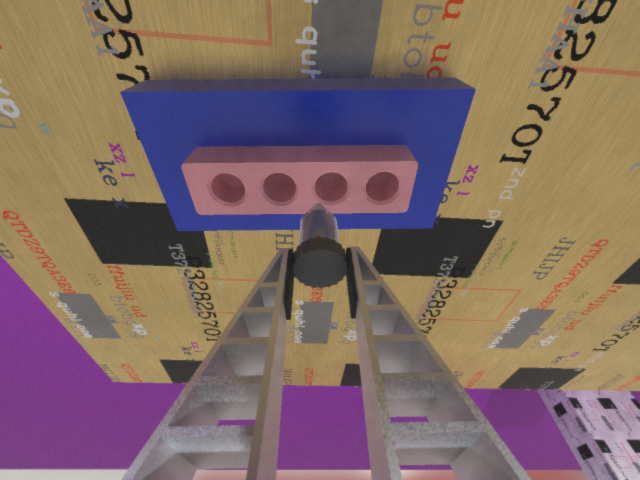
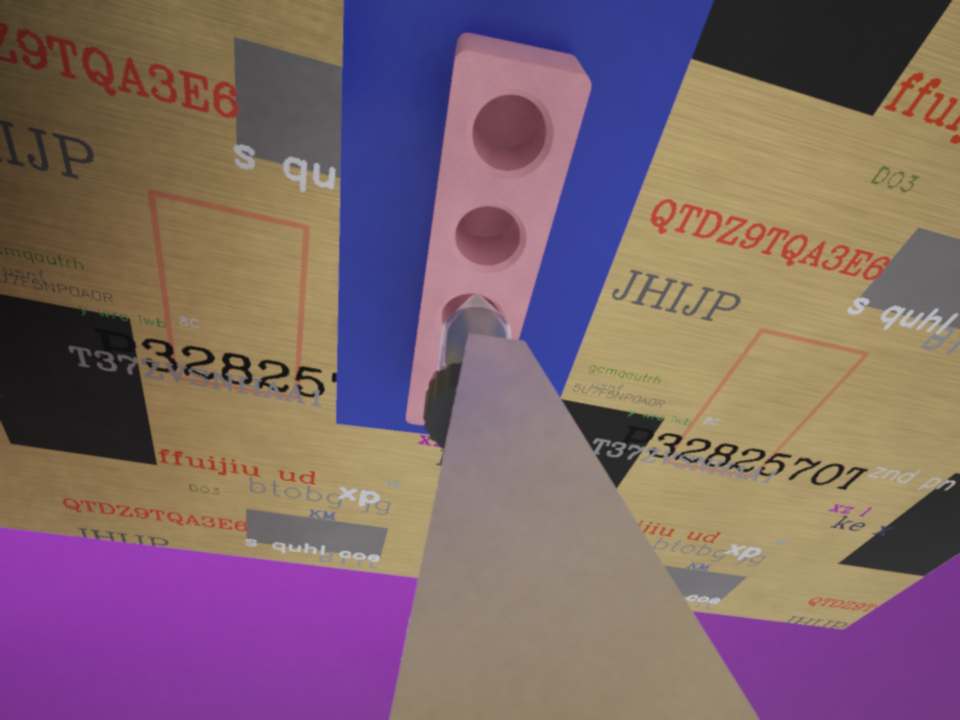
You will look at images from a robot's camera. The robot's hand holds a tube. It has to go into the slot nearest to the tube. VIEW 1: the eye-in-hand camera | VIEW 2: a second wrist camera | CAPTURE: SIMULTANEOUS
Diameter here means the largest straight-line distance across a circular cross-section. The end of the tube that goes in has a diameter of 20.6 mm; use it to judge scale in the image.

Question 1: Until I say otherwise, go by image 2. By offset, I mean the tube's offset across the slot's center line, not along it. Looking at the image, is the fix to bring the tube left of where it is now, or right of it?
The fix is to bring it right.

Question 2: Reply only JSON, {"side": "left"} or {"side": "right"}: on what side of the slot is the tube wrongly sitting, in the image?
{"side": "left"}

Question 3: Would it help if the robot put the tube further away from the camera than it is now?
No
